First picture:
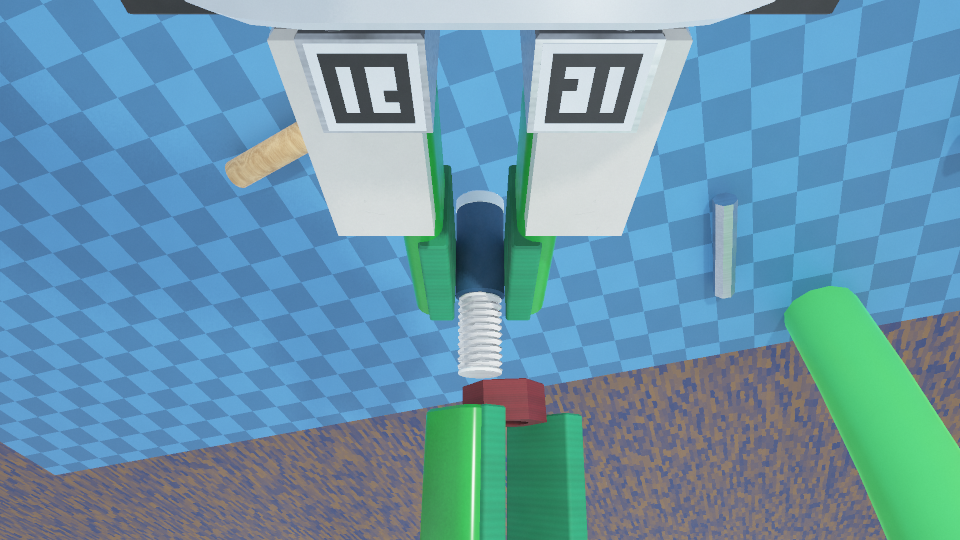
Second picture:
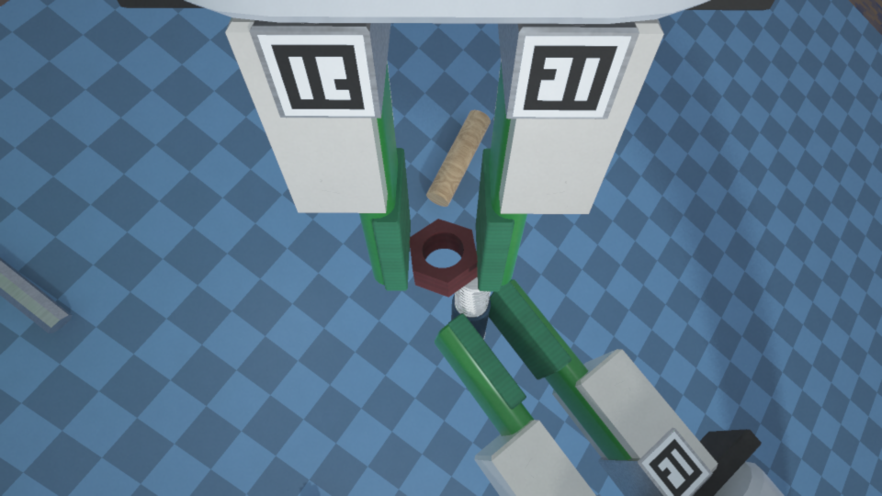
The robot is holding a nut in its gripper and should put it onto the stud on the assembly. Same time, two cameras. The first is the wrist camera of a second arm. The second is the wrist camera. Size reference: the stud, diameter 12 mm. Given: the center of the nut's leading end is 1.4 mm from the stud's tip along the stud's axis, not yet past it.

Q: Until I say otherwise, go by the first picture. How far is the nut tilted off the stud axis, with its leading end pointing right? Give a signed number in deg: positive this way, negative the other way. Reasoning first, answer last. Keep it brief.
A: Leading end at [503, 384]
10 mm back along its center line: [505, 422]
If it were straight, that would be at [503, 422]
The difference has a component of 1.4 px right
At about 3.78 px/mm, that's 1.4 / 3.78 = 0.4 mm
Its rear end leans asin(0.4 / 10) = 2° that way, so its leading end points left
Answer: -2
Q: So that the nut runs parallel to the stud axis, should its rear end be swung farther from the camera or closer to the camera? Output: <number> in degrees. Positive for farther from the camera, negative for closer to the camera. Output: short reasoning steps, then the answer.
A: If it were straight, the nut would be seen about 80° from end-on
It's seen about 81° from end-on
Its rear end leans 81 - 80 = 1° farther from the camera, so its leading end points closer to the camera
Answer: -1
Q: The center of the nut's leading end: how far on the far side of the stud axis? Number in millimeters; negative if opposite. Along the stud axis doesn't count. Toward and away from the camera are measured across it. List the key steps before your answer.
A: The first picture: leading end at [503, 384], stud at [479, 374]
The second picture: leading end at [443, 265], stud at [474, 274]
Let g be the gap along the axis, d the offset away from the first picture's camera, and s the offset to the right in the first picture
s ≈ 6.1 mm
In the first picture it looks 2.8 mm out along the axis: 0.98 g + 0.19 d = 2.8
In the second picture it looks -9.9 mm across the axis (right is positive): -0.73 d - 0.69 s = -9.9
Solving: g = 1.3 mm, d = 7.8 mm
Answer: 7.8
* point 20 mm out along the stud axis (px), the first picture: [479, 455]
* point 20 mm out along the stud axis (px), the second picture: [478, 240]
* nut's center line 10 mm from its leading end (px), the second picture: [442, 249]
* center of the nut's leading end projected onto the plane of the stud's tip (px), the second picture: [443, 267]
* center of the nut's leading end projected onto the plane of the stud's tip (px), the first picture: [503, 379]
